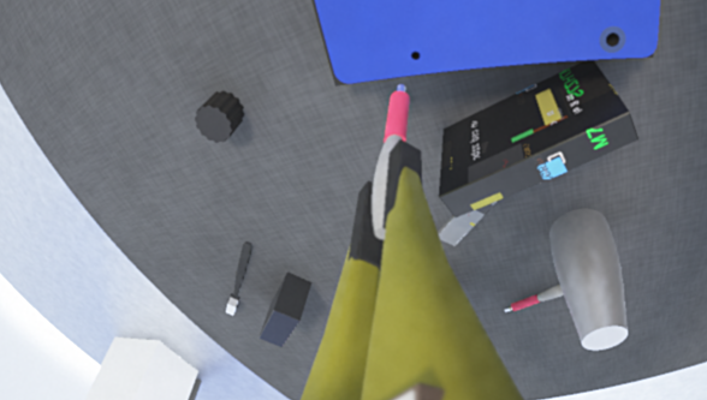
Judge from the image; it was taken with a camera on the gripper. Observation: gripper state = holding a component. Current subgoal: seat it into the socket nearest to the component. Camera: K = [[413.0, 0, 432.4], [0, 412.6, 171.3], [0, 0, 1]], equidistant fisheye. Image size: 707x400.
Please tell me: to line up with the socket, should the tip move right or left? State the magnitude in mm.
Right, 2.2 mm
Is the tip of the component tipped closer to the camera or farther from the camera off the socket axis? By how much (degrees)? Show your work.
If it were straight, the component would be seen about 27° from end-on
It's seen about 33° from end-on
Its tail end leans 33 - 27 = 6° farther from the camera, so its tip points closer to the camera
Final answer: Closer, 6°
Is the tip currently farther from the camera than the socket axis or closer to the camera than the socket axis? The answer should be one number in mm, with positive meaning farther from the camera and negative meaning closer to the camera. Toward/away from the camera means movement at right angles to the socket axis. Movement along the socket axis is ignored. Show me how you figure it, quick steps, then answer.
Tip at (401, 87), socket at (415, 55)
Gap along the axis ≈ 14.0 mm
Pushed straight in, it lands at (405, 74)
Its miss has a component of 20.7 px farther from the camera
Scale that way ≈ 2.08 px/mm
Offset = 20.7 / 2.08 = 10.0 mm
Final answer: 10.0
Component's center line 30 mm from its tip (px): (395, 133)
